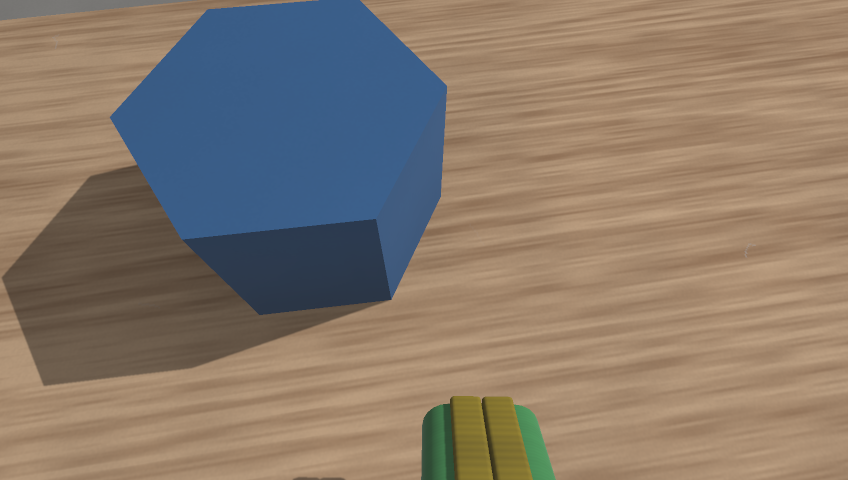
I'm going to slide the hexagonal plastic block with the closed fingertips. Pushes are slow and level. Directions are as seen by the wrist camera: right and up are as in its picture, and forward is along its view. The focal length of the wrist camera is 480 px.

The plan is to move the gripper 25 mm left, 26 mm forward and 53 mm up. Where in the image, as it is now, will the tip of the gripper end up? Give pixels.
[361, 184]

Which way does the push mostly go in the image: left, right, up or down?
up

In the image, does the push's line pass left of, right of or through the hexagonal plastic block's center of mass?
Right of it

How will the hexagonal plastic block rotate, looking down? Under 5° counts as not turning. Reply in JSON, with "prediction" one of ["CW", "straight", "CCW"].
{"prediction": "CCW"}
